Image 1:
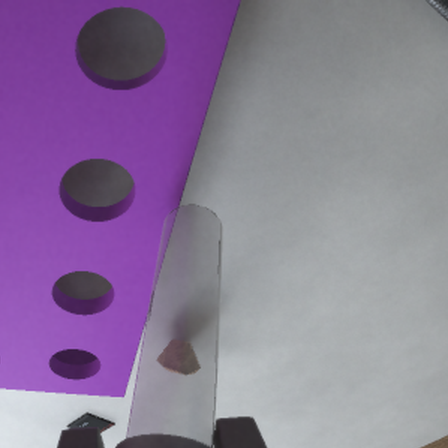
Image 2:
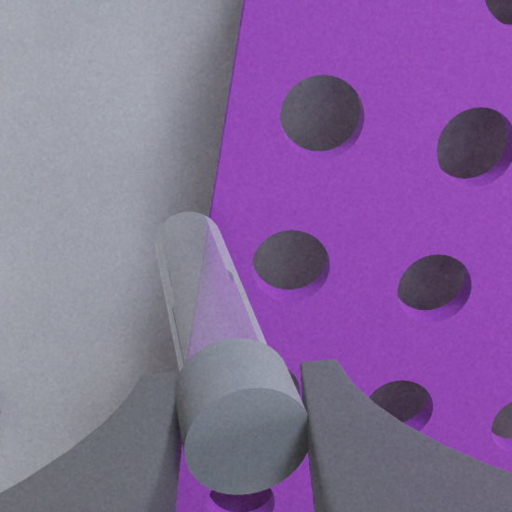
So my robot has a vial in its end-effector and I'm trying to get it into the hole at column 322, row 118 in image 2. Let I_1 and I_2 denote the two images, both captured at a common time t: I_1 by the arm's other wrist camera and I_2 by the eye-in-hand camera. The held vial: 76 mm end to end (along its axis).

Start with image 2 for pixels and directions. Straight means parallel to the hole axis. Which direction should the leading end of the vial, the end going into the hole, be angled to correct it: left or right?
right
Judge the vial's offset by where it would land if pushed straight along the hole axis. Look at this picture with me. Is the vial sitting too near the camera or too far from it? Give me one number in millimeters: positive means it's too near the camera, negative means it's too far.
-27 mm
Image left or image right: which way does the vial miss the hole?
Image left
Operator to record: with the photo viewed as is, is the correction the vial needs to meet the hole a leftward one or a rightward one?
Rightward
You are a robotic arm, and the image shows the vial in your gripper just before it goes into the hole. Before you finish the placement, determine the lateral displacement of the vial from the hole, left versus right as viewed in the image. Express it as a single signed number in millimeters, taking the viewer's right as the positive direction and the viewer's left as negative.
-31 mm
